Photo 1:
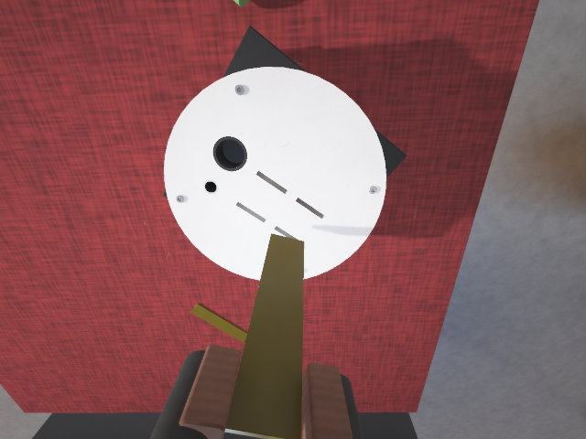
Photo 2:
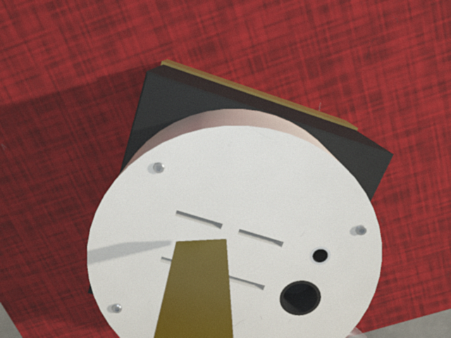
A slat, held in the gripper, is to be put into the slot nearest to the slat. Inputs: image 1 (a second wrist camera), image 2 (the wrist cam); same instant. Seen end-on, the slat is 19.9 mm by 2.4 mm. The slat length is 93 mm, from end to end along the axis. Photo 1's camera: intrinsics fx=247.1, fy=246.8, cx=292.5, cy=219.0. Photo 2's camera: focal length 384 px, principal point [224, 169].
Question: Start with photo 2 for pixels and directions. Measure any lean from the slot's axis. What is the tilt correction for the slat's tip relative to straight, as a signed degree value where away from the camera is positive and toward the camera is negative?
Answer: -4.4°
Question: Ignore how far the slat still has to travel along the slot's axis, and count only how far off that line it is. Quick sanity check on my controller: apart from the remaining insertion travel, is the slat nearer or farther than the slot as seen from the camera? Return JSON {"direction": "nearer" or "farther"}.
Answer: {"direction": "farther"}
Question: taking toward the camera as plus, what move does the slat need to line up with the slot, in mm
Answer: +4 mm
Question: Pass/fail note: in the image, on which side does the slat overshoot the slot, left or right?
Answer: Right
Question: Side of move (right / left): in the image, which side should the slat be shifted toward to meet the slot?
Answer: Left
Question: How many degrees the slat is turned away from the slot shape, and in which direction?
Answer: 21.0° counterclockwise
